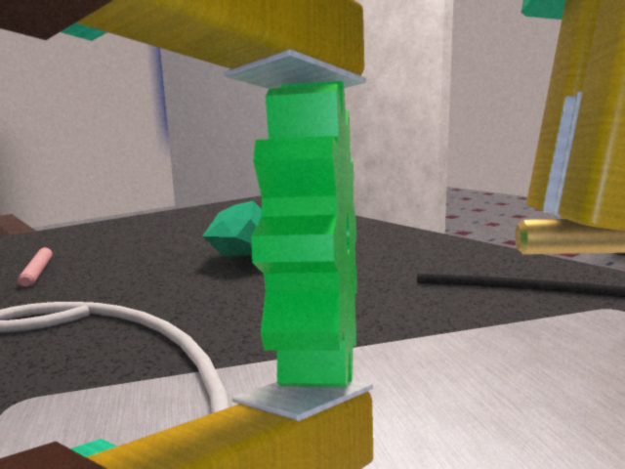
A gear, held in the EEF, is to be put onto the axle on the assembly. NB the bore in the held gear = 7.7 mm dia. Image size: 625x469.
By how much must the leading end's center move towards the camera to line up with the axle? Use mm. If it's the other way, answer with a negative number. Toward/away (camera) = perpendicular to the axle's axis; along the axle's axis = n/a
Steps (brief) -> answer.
Leading end at (348, 233), axle at (517, 237)
Gap along the axis ≈ 29.3 mm
Pushed straight on, it lands at (517, 229)
Its miss has a component of 0.4 px away from the camera
Scale that way ≈ 1.46 px/mm
Offset = 0.4 / 1.46 = 0.3 mm
Answer: 0.3
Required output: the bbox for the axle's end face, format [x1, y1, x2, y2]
[514, 224, 521, 249]
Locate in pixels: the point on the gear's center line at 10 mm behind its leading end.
(293, 235)
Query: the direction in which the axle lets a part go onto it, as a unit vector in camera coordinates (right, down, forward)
[0.99, -0.02, -0.13]
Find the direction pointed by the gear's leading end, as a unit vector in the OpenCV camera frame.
[0.99, -0.03, -0.13]
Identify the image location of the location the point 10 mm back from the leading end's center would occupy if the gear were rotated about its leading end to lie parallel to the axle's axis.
(293, 235)
